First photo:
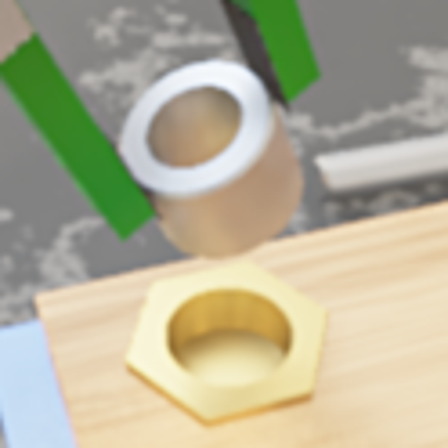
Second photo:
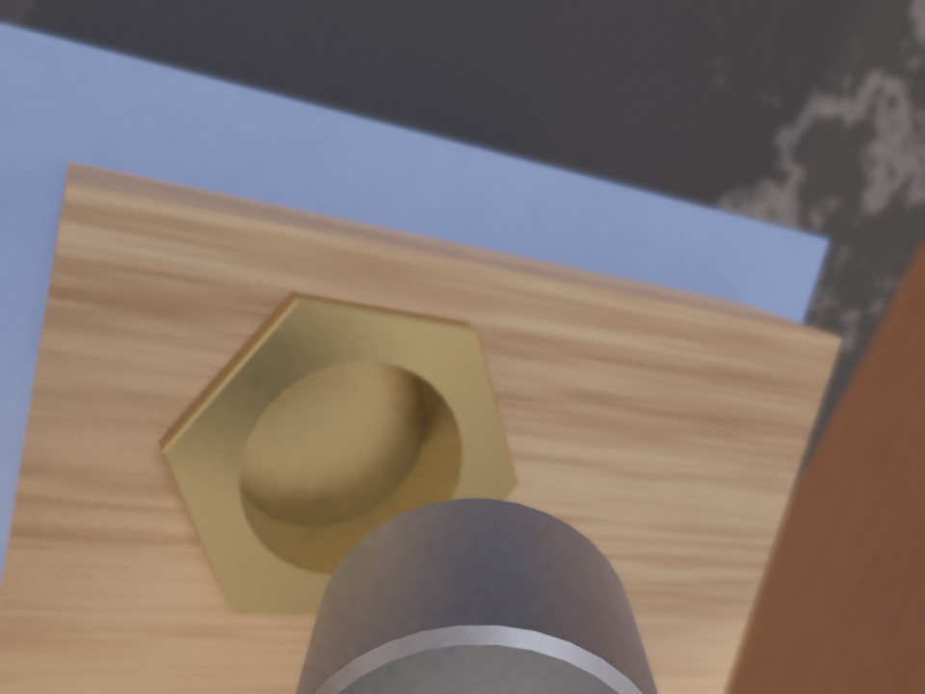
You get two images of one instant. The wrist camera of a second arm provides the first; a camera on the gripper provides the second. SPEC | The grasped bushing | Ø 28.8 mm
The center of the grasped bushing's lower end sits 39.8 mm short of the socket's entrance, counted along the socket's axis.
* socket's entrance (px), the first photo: [229, 334]
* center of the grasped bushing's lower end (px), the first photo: [230, 195]
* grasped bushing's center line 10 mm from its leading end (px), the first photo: [212, 162]
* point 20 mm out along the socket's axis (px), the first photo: [229, 270]
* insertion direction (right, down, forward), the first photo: [-0.03, 0.56, 0.83]
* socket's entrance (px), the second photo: [355, 470]
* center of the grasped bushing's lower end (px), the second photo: [474, 643]
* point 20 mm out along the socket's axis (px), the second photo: [404, 542]
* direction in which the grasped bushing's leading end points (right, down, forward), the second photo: [0.00, -0.28, 0.96]
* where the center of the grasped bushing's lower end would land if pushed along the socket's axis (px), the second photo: [356, 470]
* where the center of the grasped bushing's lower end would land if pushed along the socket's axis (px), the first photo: [229, 334]
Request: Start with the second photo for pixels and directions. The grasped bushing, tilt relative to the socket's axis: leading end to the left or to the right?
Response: right
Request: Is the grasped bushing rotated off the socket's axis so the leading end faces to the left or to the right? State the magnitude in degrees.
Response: 22.0 degrees right
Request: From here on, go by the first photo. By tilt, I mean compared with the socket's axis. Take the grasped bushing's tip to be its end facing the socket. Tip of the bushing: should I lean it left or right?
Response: Left.
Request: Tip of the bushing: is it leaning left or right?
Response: Right.
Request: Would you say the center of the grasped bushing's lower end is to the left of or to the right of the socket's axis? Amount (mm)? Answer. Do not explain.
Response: 0 mm
